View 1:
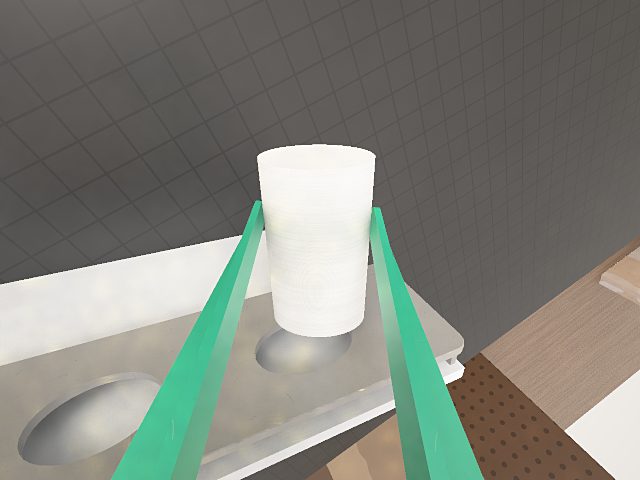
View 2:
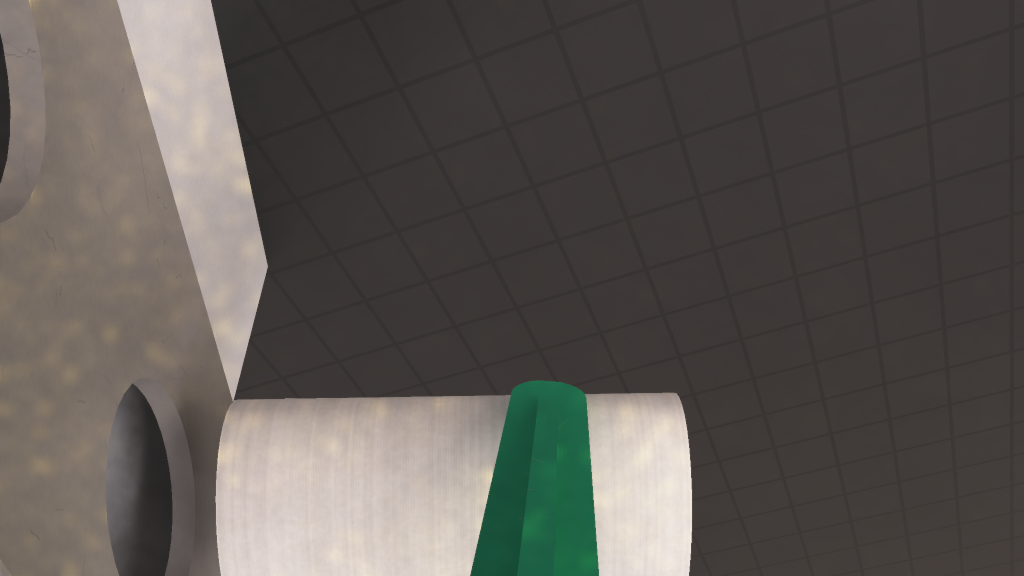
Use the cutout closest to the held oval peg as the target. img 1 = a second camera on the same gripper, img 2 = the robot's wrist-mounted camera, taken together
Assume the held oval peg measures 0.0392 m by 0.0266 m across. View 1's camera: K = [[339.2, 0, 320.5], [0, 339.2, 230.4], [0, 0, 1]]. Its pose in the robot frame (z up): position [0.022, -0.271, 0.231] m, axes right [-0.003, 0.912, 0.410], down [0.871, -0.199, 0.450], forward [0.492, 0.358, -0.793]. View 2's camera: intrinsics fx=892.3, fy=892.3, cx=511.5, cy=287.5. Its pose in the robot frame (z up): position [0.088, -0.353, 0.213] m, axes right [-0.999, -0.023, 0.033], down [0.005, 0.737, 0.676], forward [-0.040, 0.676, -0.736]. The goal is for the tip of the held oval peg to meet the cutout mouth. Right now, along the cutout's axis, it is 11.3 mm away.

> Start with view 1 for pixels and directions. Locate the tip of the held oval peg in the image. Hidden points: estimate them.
(319, 313)
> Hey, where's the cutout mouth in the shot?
(305, 341)
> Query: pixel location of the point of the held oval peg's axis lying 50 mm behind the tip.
(317, 212)
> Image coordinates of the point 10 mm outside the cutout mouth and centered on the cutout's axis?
(304, 325)
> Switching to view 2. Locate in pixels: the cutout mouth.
(156, 500)
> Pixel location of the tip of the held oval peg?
(242, 514)
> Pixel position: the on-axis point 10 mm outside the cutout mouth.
(221, 499)
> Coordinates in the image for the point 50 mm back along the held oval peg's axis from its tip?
(547, 508)
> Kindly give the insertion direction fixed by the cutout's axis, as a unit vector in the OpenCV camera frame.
[-1.00, 0.00, -0.04]
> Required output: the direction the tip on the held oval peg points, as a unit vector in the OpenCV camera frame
[-1.00, 0.01, -0.02]
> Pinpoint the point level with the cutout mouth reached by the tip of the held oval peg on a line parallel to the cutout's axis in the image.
(172, 515)
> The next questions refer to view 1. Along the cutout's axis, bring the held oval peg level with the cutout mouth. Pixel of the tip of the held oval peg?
(319, 332)
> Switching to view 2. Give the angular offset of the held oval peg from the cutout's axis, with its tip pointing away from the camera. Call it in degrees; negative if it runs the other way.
1
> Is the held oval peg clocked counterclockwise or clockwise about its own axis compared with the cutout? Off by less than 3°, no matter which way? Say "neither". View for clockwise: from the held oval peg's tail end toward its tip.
clockwise
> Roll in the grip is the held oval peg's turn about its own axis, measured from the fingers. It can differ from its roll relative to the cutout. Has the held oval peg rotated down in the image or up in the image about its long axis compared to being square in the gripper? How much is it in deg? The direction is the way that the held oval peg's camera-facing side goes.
0°
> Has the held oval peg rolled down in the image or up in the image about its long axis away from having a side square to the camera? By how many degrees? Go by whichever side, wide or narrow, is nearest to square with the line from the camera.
down, 31°
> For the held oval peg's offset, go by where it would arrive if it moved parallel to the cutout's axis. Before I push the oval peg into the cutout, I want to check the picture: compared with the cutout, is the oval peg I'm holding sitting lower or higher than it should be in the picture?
lower
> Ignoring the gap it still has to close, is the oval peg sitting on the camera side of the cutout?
No
